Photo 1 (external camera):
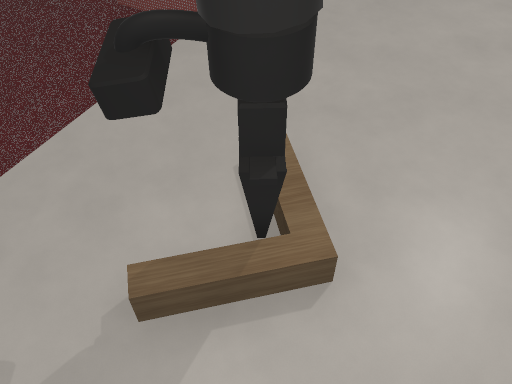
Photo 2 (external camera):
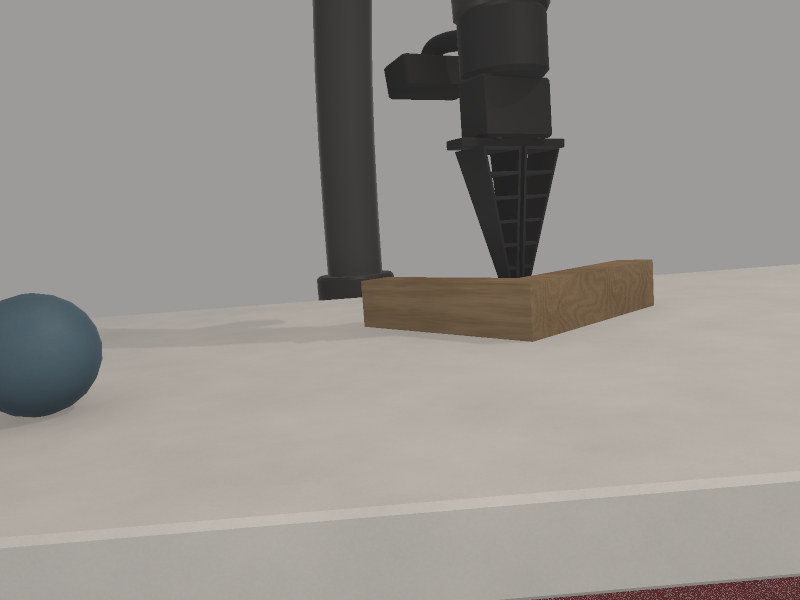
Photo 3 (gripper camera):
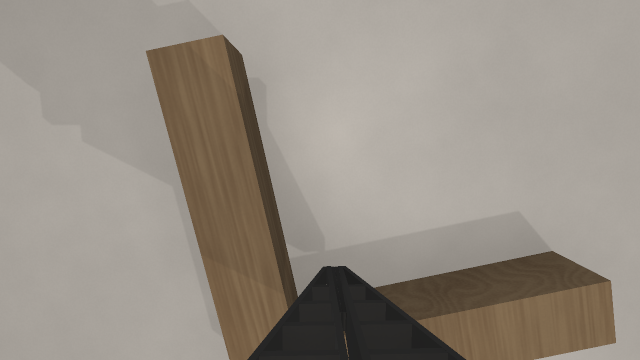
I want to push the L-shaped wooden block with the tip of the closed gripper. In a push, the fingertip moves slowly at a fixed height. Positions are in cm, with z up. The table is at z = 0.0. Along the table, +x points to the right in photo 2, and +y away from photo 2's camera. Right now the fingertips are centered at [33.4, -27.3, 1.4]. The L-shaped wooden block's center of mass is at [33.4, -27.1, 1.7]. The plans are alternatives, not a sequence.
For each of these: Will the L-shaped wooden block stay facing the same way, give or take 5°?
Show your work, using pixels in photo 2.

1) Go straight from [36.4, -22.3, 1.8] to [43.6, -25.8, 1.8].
Center of mass: [516, 299]
Path: [544, 287] to [658, 285]
Looking along the push, its line passes 5.6 cm left of the center of mass.
Pushing on the left turns it clockwise.
Answer: No

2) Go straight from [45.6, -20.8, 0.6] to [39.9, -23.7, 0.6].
Center of mass: [516, 299]
Path: [659, 292] to [596, 302]
Looking along the push, its line passes 0.1 cm right of the center of mass.
That leaves almost no lever to turn it.
Answer: Yes

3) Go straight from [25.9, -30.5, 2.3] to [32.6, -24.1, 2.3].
Center of mass: [516, 299]
Path: [406, 304] to [496, 286]
Looking along the push, its line passes 2.8 cm left of the center of mass.
Pushing on the left turns it clockwise.
Answer: No

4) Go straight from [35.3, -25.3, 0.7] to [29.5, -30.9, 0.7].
Center of mass: [516, 299]
Path: [538, 308] to [466, 325]
The line of the push goes through the center of mass.
That leaves almost no lever to turn it.
Answer: Yes
